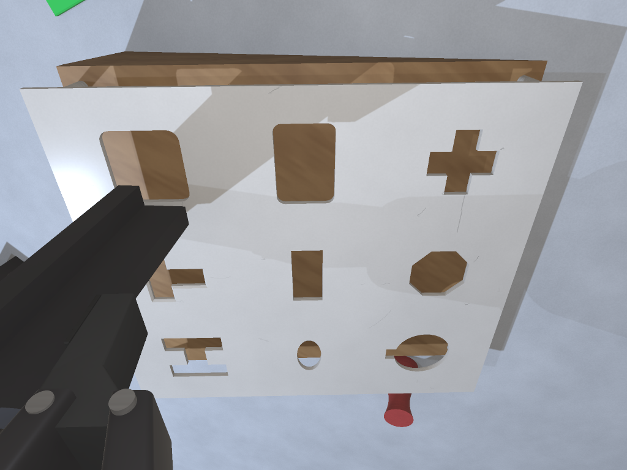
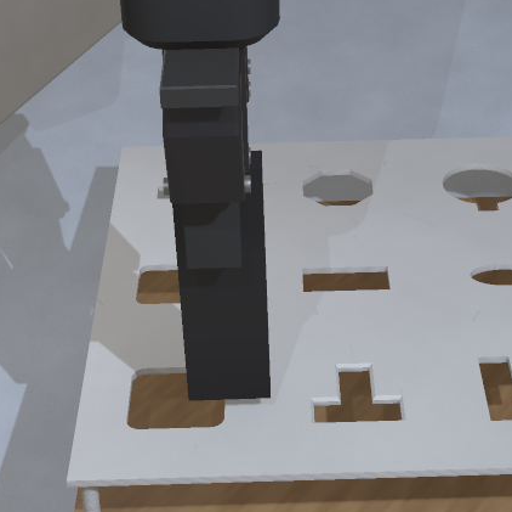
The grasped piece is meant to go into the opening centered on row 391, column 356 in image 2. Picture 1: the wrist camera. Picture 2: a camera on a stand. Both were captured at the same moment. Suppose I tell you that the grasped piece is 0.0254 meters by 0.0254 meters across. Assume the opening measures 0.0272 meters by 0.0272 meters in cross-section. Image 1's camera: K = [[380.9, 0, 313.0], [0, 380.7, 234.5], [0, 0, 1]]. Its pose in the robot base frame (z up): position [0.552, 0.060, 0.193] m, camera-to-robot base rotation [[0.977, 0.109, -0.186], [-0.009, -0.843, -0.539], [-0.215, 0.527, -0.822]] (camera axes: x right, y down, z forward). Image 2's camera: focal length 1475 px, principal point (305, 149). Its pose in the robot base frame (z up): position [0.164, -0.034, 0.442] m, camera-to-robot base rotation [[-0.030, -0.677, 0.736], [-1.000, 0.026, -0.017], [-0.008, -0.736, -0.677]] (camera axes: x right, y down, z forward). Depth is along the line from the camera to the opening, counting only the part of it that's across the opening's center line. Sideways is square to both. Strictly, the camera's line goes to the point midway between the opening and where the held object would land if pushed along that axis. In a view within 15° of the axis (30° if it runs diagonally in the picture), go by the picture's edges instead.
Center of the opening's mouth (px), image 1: (175, 278)
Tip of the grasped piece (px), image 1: (156, 214)
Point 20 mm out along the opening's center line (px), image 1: (162, 308)
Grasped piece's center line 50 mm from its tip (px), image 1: (83, 297)
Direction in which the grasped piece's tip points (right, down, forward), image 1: [0.09, -0.54, 0.84]
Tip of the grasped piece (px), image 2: (230, 370)
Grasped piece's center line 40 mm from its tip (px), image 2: (224, 273)
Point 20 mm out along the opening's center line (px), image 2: (356, 340)
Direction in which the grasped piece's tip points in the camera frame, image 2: [0.01, 0.81, 0.58]
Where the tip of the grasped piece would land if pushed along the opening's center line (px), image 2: (230, 389)
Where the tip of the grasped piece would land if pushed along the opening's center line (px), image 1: (162, 205)
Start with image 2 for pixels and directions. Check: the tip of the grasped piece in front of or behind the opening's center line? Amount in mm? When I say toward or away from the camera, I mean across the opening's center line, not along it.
Behind, 2.6 mm
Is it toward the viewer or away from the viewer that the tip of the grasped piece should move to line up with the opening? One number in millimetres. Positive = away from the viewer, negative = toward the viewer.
-2.6
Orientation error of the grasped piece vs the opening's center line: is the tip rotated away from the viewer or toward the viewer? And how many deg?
Away, 6°
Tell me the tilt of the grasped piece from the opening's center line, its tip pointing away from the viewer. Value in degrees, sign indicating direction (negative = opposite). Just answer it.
6
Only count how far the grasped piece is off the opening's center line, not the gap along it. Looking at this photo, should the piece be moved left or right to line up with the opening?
It should be moved right.
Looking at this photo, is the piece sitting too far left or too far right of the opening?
It's sitting too far left.
